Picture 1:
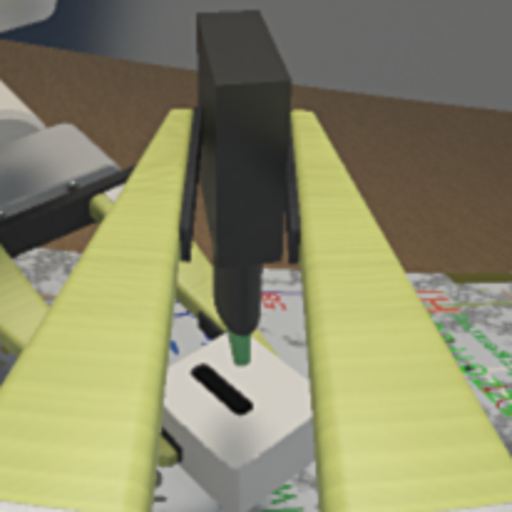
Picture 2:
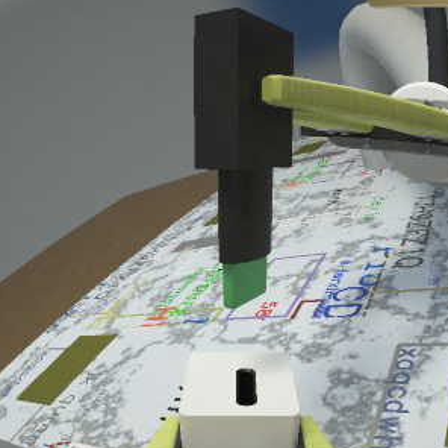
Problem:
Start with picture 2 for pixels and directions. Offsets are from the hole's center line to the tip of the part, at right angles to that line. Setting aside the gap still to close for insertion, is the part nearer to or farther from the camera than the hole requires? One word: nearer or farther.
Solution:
farther

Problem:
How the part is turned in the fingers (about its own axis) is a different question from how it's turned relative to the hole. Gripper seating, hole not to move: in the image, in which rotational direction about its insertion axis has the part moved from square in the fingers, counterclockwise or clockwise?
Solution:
Counterclockwise

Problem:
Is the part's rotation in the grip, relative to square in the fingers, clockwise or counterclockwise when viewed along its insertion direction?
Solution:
Counterclockwise

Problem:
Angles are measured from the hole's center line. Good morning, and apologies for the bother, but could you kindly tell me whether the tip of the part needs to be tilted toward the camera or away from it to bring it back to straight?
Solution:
Away

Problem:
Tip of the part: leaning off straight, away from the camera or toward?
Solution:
Toward

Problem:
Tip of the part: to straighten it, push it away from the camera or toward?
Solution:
Away

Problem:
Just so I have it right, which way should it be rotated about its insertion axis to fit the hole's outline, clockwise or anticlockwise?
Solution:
Anticlockwise

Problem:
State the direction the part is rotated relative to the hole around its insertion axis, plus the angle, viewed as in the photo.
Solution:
clockwise, 32°
